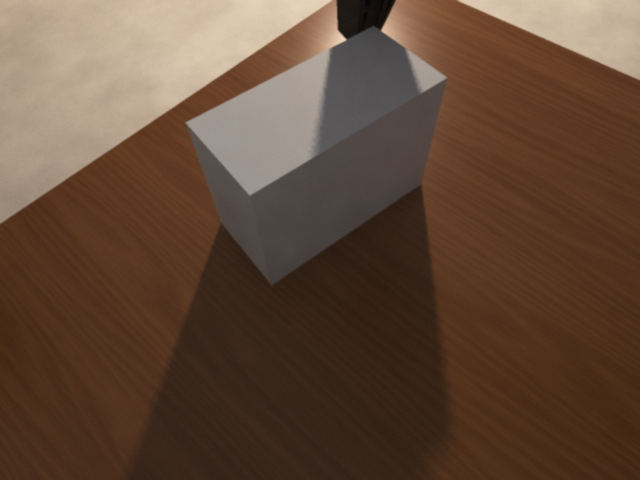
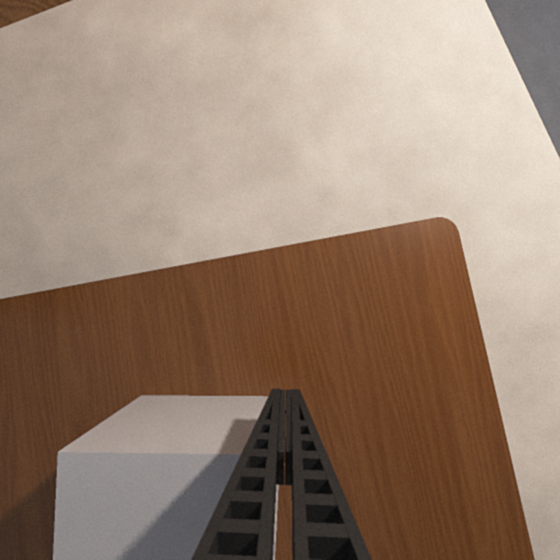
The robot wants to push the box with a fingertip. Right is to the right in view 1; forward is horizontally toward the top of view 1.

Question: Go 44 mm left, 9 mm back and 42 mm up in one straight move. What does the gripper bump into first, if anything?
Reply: Nothing
